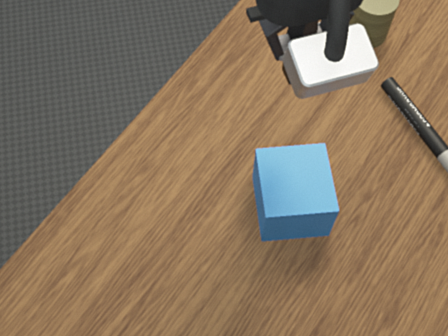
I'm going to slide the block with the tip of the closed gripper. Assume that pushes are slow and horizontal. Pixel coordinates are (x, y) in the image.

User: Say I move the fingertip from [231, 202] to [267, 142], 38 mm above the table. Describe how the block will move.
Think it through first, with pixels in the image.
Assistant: In the image, it goes mostly up.
The center of mass is at [292, 192]. Projected to the push's height, it's at [294, 188].
The push's line passes left of the center of mass.
Pushing up, left of the center of mass, turns it clockwise.
Answer: It slides, and turns clockwise by about 25° (seen from above).
